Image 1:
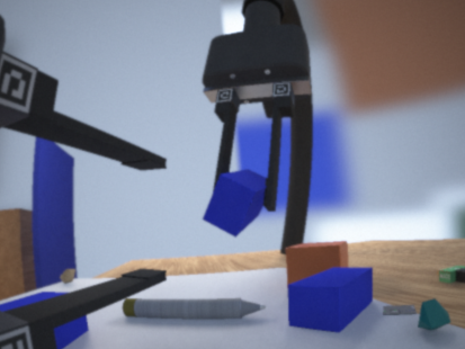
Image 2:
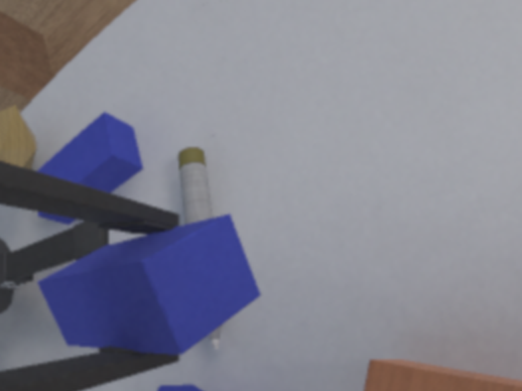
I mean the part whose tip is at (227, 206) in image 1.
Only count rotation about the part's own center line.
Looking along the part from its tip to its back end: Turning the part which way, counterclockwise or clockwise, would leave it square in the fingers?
Counterclockwise

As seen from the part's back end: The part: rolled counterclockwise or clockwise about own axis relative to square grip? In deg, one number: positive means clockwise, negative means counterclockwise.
-26.0

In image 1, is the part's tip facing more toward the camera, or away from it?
Toward
